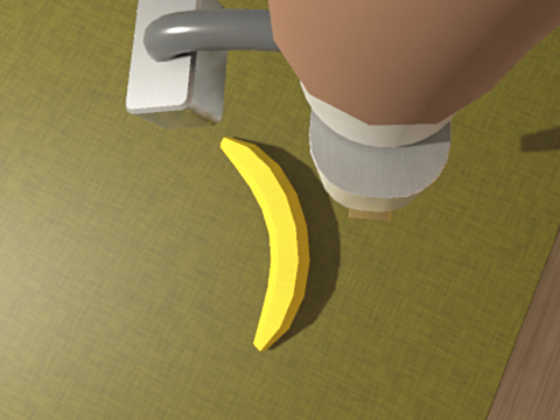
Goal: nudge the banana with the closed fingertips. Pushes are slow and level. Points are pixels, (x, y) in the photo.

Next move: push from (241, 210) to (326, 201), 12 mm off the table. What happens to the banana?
It slides, and turns clockwise by about 40° (seen from above).

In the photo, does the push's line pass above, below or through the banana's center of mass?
Above it

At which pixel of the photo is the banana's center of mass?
(276, 232)

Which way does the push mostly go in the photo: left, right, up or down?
right
